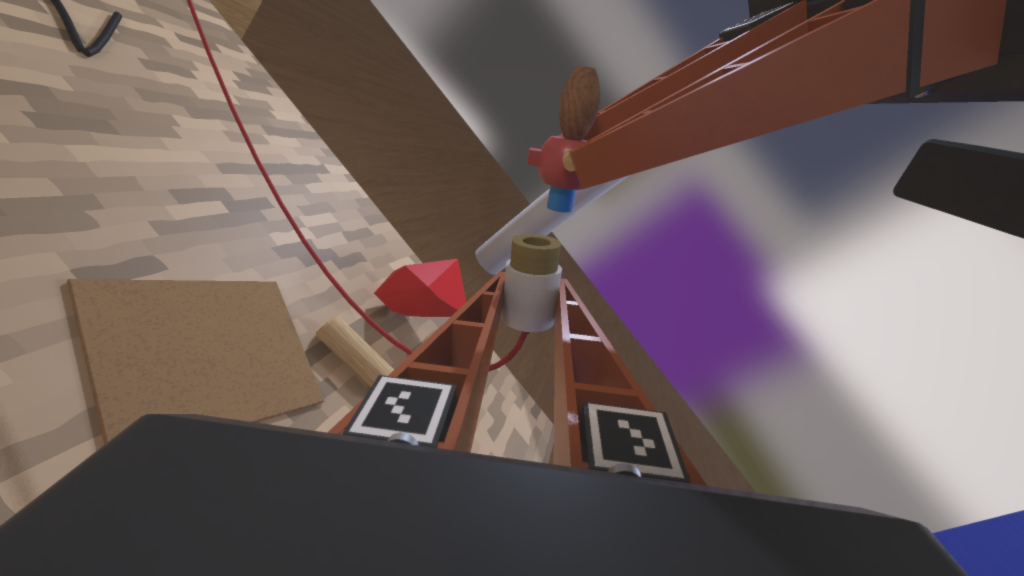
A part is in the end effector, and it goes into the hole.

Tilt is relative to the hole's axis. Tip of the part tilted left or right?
Left
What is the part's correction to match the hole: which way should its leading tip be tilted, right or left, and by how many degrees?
Right, 3 degrees
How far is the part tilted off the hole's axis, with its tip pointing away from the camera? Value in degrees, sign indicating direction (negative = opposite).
+1
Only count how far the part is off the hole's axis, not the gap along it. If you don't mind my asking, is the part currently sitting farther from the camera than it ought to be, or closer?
farther
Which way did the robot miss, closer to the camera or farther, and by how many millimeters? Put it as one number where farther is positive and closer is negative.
+3 mm
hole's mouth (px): (536, 241)
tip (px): (559, 209)
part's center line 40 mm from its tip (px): (583, 80)
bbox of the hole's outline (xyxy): [523, 237, 550, 245]
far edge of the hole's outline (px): (537, 237)
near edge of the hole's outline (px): (535, 245)
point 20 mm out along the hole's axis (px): (543, 184)
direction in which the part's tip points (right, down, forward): [-0.13, 0.89, 0.44]
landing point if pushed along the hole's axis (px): (555, 240)
